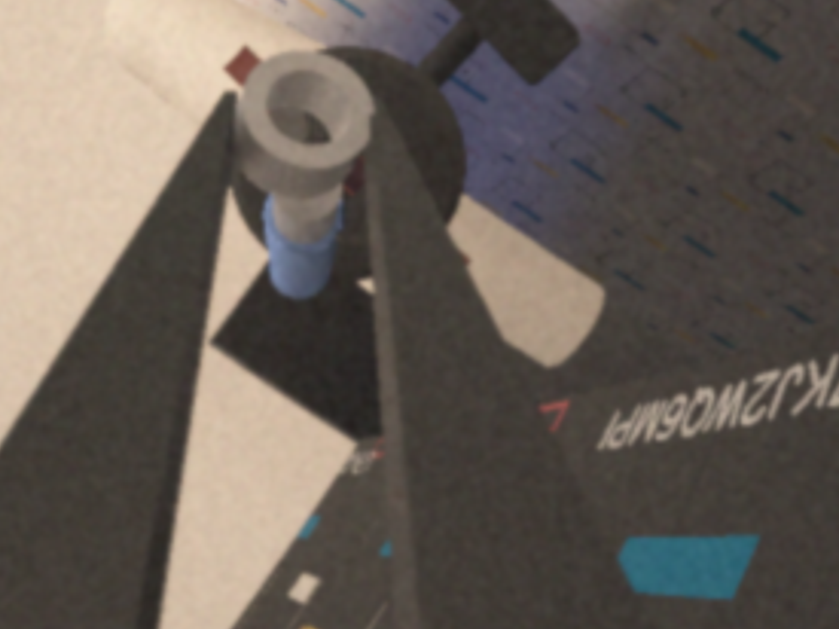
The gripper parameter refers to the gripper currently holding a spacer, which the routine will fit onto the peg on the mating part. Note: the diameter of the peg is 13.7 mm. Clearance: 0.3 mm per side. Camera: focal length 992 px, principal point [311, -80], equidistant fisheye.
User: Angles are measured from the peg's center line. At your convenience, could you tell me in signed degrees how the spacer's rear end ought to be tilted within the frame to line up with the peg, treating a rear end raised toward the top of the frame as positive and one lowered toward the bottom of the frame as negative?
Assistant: -13°
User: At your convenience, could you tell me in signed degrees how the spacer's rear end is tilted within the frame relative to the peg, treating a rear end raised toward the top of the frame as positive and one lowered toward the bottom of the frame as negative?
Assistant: +13°
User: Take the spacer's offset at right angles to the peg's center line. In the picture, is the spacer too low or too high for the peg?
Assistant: It's too high in the picture.
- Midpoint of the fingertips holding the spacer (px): [301, 119]
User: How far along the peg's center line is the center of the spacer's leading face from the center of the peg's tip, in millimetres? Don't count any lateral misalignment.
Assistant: Can't tell exactly when looking along the axis: about 9 to 30 mm. A side view would settle it.
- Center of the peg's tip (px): [306, 187]
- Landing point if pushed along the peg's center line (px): [292, 175]
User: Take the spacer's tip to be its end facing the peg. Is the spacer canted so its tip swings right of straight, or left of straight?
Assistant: Left
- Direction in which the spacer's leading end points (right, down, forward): [-0.23, 0.64, 0.73]
